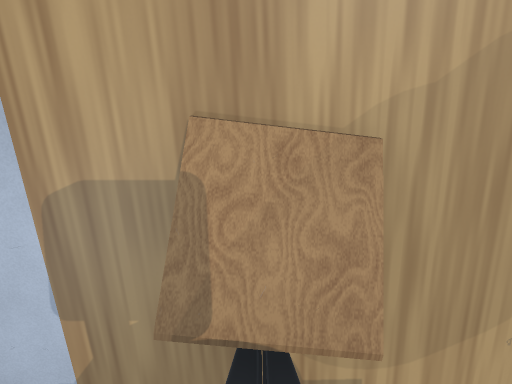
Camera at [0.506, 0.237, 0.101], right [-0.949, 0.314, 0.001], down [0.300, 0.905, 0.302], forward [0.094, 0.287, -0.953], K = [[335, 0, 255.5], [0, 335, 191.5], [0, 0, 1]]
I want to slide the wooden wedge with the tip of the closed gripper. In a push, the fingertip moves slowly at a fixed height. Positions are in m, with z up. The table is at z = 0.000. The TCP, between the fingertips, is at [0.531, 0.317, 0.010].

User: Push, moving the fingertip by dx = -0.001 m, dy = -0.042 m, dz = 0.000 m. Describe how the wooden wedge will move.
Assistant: It slides, and turns clockwise by about 20° (seen from above).
